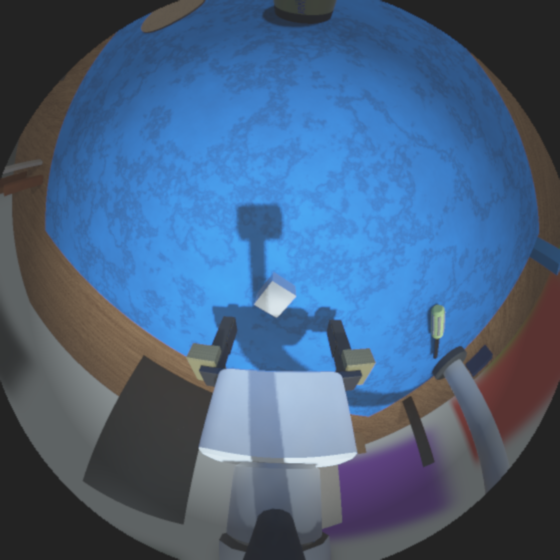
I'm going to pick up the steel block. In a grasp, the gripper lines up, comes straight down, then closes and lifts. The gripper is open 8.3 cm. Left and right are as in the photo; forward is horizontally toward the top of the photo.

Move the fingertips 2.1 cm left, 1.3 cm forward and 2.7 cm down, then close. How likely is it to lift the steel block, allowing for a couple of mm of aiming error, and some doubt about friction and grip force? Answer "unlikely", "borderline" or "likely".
likely
